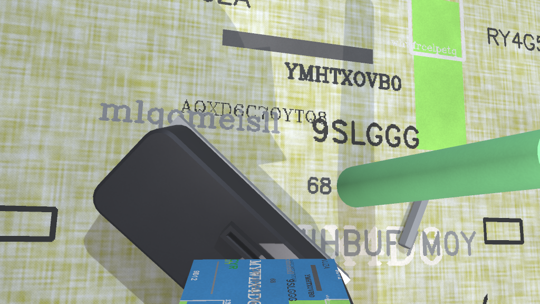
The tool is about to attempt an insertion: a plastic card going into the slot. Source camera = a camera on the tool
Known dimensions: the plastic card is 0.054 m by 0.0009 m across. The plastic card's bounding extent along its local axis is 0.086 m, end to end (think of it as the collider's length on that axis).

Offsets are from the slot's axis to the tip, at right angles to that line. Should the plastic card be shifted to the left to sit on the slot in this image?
No
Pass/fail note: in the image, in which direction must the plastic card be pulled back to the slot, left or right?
Right
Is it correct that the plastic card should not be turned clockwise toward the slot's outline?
No
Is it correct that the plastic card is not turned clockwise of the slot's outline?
Yes
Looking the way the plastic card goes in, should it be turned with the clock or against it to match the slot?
With it
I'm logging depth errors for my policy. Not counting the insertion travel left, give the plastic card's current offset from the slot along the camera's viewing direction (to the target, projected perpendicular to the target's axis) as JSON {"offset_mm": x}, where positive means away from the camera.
{"offset_mm": -10}
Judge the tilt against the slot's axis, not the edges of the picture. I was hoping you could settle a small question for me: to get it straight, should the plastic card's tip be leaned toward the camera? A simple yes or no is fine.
No
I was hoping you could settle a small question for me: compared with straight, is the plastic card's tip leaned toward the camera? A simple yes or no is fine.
Yes
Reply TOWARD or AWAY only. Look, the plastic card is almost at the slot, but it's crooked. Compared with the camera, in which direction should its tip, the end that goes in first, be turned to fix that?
AWAY
